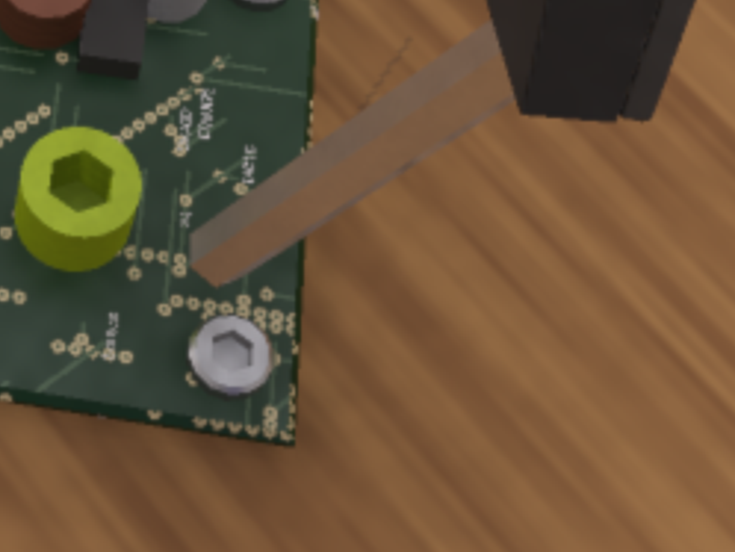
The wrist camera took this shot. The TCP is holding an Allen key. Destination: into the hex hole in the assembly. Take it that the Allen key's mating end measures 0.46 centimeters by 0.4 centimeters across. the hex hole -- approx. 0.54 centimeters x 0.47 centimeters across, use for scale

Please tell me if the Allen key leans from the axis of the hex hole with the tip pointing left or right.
left
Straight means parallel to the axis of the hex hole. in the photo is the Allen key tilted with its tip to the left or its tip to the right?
left
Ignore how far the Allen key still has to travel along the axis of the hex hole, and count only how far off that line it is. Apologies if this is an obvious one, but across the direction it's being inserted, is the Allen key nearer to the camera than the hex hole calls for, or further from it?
nearer
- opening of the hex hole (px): (81, 181)
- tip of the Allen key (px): (213, 257)
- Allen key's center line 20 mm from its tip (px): (368, 151)
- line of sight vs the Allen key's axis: 34 degrees
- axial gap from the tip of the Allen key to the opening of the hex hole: 10.6 mm
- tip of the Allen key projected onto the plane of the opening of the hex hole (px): (190, 315)
